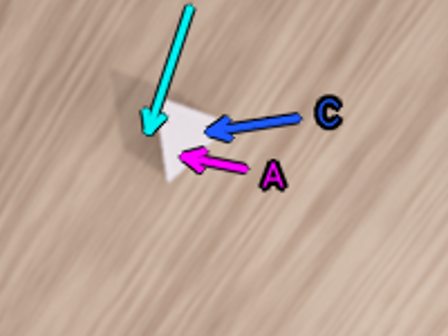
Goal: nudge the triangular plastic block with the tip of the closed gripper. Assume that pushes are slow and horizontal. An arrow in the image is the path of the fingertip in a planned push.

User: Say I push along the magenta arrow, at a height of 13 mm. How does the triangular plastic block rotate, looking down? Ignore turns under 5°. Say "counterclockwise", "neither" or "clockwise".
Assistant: clockwise
